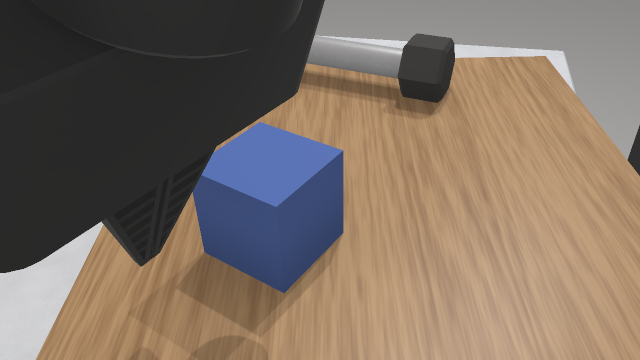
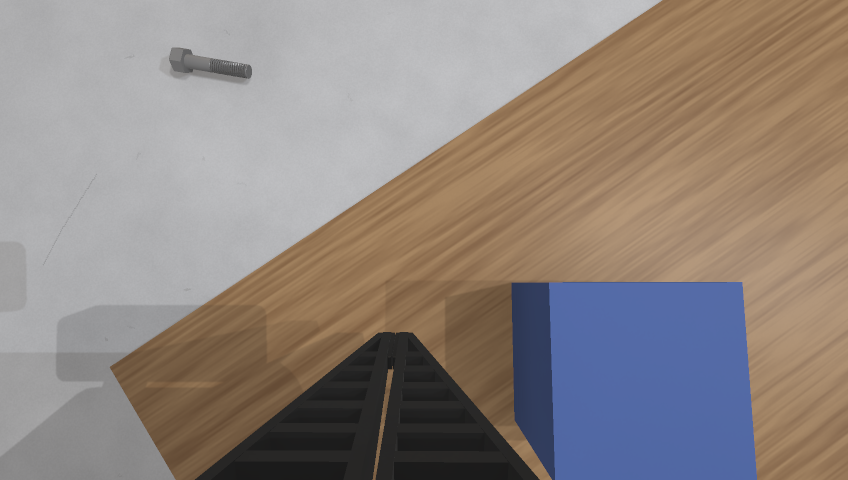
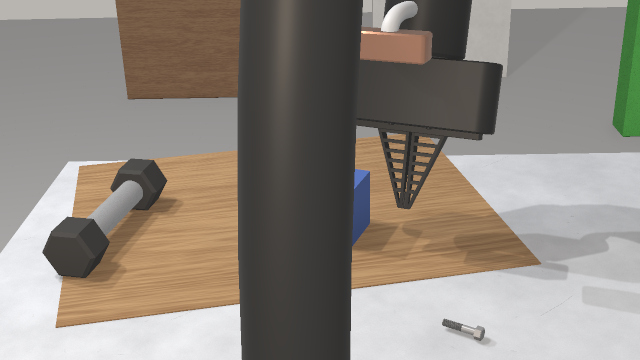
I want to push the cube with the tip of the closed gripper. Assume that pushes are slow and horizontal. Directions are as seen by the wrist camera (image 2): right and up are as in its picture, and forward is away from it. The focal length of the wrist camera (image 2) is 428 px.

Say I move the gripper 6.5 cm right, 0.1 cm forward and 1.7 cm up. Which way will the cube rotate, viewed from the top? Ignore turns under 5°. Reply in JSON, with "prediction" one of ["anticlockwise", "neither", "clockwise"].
{"prediction": "clockwise"}

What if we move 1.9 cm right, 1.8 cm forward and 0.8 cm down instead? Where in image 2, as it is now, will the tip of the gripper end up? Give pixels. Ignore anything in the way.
(452, 348)
